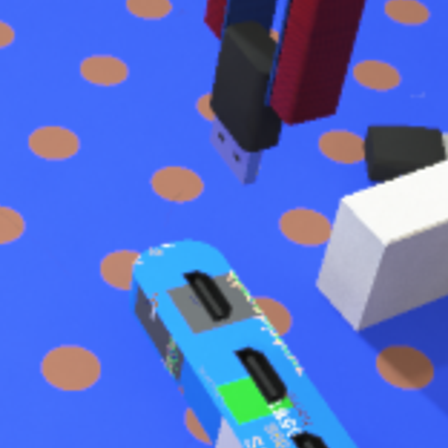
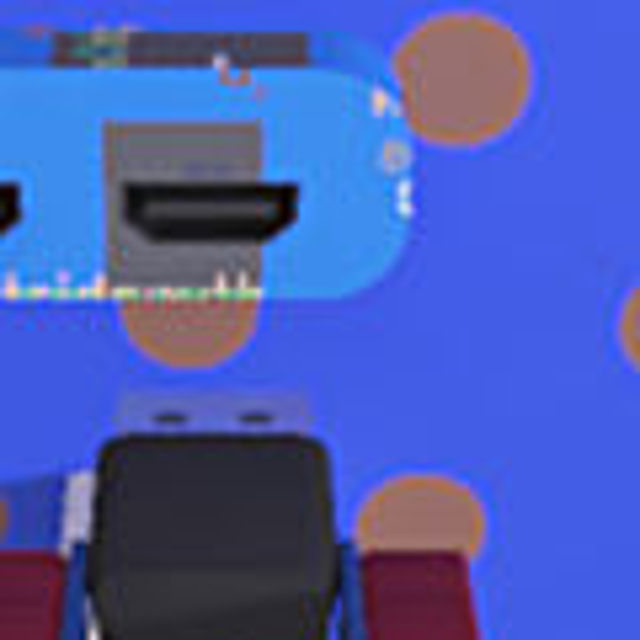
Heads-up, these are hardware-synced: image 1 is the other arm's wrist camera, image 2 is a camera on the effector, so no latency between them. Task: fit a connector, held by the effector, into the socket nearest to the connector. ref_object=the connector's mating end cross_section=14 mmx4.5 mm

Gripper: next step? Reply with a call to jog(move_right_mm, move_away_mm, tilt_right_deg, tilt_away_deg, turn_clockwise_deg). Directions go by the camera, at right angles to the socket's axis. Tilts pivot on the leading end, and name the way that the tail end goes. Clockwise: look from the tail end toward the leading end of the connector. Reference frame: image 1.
jog(0.3, -0.1, 0, 0, 0)
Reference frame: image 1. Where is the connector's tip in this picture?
[235, 161]
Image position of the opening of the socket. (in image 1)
[209, 294]
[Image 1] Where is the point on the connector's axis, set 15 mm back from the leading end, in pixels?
[248, 100]
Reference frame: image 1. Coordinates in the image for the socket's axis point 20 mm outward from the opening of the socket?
[223, 227]
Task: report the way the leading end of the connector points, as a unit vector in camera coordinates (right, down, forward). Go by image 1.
[-0.06, 0.63, 0.78]
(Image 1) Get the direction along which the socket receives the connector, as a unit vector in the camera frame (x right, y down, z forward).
[-0.07, 0.63, 0.77]
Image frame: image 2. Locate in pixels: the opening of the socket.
[210, 212]
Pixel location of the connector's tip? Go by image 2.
[213, 417]
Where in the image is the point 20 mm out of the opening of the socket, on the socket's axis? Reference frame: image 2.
[210, 313]
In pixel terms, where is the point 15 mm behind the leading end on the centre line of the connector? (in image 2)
[213, 522]
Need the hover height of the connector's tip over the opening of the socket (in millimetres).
37.6 mm
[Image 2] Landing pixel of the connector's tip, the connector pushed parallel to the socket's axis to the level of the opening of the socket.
[213, 211]
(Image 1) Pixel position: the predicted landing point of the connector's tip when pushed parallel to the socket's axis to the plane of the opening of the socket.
[208, 294]
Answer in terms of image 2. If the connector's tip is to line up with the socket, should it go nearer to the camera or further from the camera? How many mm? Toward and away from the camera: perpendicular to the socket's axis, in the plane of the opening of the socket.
Further, 0.1 mm
